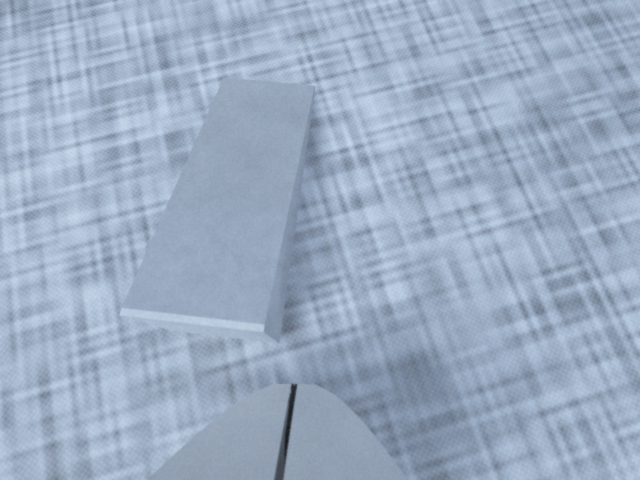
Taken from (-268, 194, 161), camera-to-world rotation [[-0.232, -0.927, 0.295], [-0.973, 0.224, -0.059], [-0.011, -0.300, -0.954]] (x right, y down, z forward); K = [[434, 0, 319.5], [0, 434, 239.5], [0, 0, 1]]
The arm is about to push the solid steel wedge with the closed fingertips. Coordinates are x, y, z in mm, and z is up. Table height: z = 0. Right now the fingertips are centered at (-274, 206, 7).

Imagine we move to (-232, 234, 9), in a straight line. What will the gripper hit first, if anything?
The solid steel wedge
